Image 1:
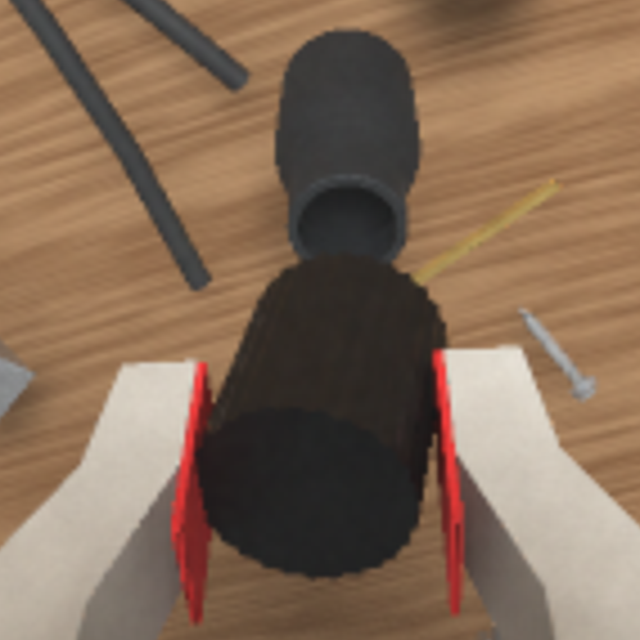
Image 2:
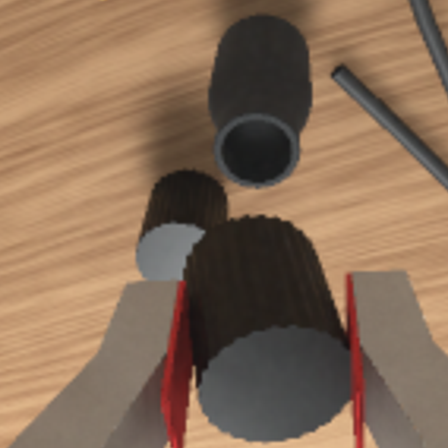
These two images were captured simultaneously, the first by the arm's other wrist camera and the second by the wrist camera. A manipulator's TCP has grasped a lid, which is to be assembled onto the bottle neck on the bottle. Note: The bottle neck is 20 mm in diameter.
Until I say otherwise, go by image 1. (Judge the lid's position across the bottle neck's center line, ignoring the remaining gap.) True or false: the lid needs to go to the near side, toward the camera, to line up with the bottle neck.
False
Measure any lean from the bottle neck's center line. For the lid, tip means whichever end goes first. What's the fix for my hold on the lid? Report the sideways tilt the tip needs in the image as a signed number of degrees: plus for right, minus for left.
-10°
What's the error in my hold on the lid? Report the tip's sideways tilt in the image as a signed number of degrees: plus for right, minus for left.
10°
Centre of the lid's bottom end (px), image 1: [350, 337]
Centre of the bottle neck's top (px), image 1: [347, 229]
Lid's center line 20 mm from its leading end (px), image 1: [322, 431]
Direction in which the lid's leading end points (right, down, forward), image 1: [0.15, -0.61, 0.78]
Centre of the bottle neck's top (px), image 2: [256, 151]
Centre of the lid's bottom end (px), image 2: [251, 272]
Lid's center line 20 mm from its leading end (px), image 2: [267, 340]
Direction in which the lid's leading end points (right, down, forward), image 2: [-0.19, -0.62, 0.76]
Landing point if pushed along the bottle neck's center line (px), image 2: [256, 173]
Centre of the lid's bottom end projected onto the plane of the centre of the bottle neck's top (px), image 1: [349, 199]
